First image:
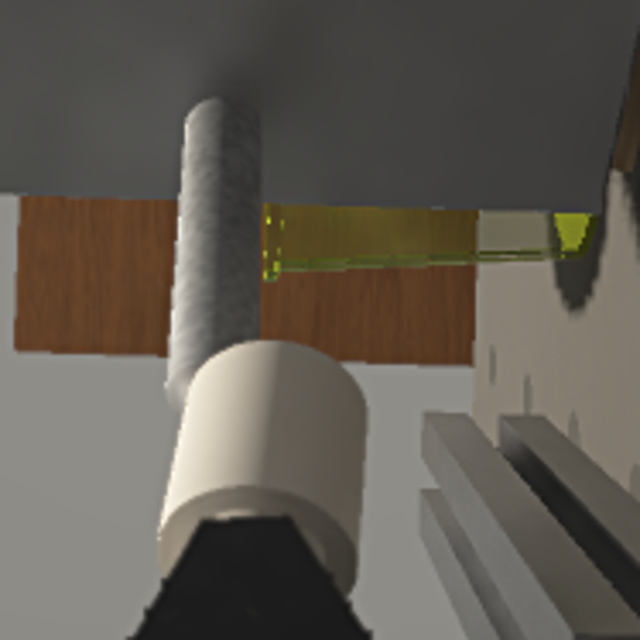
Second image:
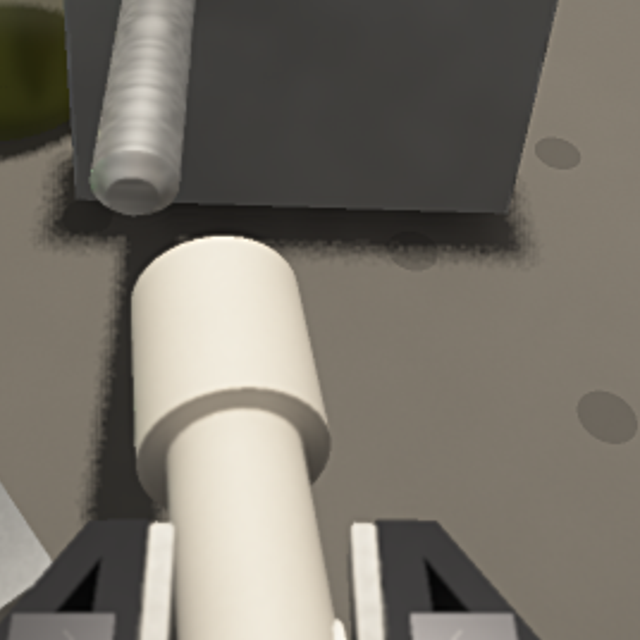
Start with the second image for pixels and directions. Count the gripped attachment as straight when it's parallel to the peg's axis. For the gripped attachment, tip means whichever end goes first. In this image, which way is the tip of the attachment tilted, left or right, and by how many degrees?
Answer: Left, 7 degrees
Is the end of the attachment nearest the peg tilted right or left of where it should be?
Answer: left
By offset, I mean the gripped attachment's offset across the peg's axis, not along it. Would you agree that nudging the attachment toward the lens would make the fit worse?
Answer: No
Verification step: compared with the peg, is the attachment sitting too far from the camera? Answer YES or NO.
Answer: YES
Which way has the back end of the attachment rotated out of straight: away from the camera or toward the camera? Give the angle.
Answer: Toward the camera, 6°
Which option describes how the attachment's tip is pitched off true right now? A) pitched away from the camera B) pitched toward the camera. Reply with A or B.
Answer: A
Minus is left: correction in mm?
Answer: -9 mm
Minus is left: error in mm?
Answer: 9 mm
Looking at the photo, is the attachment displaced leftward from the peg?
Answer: No
